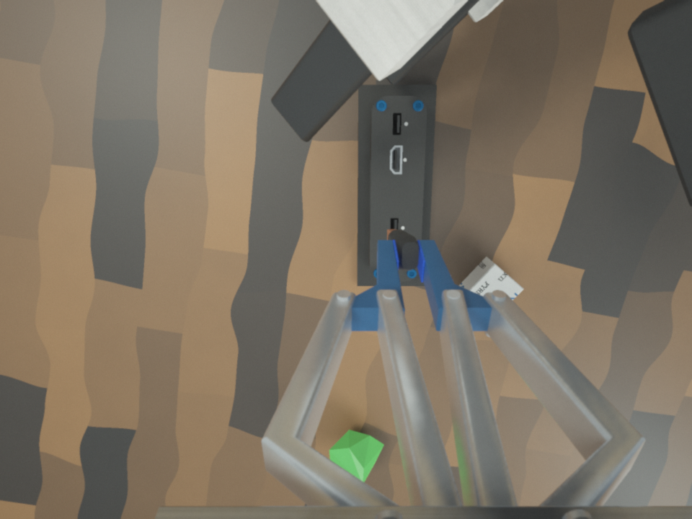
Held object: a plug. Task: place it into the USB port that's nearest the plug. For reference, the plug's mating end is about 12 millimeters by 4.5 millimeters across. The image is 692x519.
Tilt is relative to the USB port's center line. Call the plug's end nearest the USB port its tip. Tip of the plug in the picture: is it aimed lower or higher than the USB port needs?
lower
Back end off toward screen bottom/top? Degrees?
Toward screen top, 3°
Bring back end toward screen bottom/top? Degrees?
Toward screen bottom, 3°
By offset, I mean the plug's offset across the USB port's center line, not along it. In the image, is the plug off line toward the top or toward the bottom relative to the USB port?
Toward the top
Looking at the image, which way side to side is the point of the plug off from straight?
Left
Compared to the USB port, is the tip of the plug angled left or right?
Left.
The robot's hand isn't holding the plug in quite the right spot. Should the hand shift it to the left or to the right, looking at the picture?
It should shift it to the right.
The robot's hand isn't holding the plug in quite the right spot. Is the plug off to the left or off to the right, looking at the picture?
It's off to the left.
